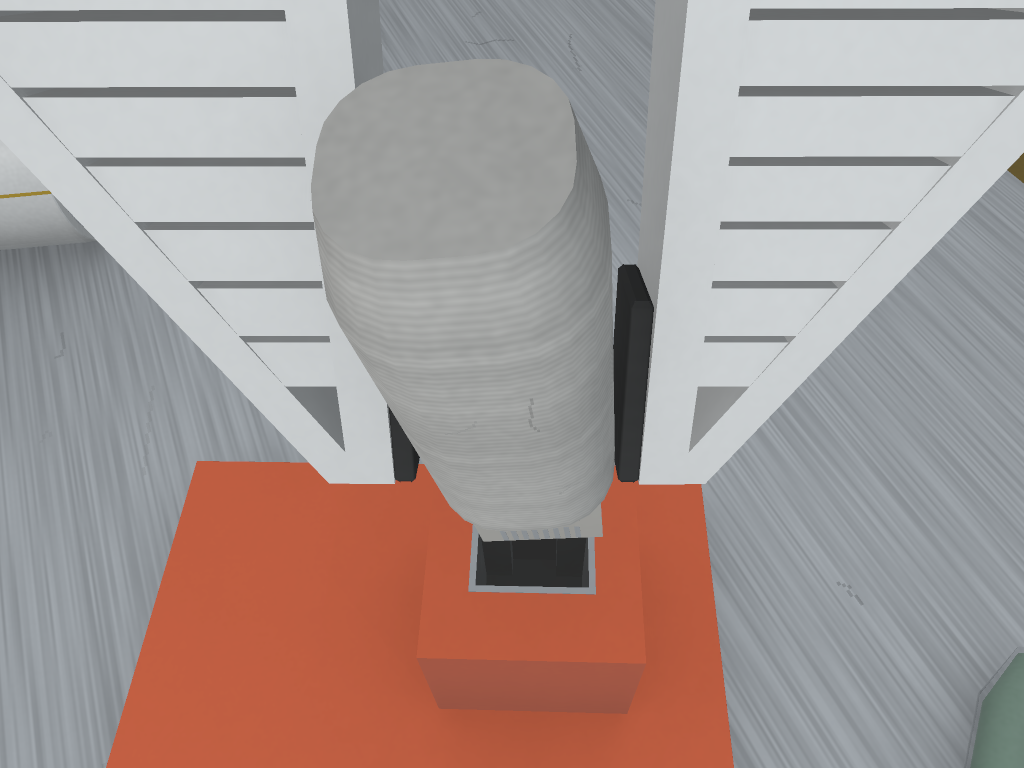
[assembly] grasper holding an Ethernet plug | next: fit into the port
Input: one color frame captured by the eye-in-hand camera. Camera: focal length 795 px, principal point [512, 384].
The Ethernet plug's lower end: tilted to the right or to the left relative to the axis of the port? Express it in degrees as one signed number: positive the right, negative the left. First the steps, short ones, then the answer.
Lower end at [542, 507]
30 mm back along its center line: [502, 365]
If it were straight, that would be at [542, 310]
The difference has a component of 40.2 px to the left
At about 14.99 px/mm, that's 40.2 / 14.99 = 2.7 mm
Its top leans asin(2.7 / 30) = 5° that way, so its lower end points to the right
So: 5
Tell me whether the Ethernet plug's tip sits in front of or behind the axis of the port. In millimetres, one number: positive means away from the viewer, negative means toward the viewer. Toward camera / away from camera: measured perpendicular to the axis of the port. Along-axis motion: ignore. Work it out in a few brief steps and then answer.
Lower end at [542, 507], port at [532, 555]
Gap along the axis ≈ 9.9 mm
Pushed straight in, it lands at [542, 547]
Its miss has a component of 7.8 px away from the viewer
Scale that way ≈ 8.64 px/mm
Offset = 7.8 / 8.64 = 0.9 mm
So: 0.9
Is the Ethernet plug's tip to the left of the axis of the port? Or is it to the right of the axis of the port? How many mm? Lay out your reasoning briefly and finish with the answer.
Lower end at [542, 507], port at [532, 555]
Gap along the axis ≈ 9.9 mm
Pushed straight in, it lands at [542, 547]
Its miss has a component of 9.5 px to the right
Scale that way ≈ 9.2 px/mm
Offset = 9.5 / 9.2 = 1.0 mm
So: 1.0 mm right
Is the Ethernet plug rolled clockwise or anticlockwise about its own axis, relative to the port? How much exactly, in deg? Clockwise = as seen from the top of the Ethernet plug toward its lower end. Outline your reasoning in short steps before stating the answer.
Across its lower end, its midline runs from [484, 509] to [601, 504]
Matched to the port, that would run from [484, 508] to [601, 506]
So it's rolled about 2° anticlockwise
So: 2° anticlockwise
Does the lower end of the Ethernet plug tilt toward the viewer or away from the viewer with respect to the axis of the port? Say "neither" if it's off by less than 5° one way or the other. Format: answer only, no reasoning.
away
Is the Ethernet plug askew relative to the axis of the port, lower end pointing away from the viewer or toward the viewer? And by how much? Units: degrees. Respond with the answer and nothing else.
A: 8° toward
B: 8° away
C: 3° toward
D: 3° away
B
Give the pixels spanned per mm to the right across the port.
9.2
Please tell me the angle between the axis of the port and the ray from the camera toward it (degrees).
23
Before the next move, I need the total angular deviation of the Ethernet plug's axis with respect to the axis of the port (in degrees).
10
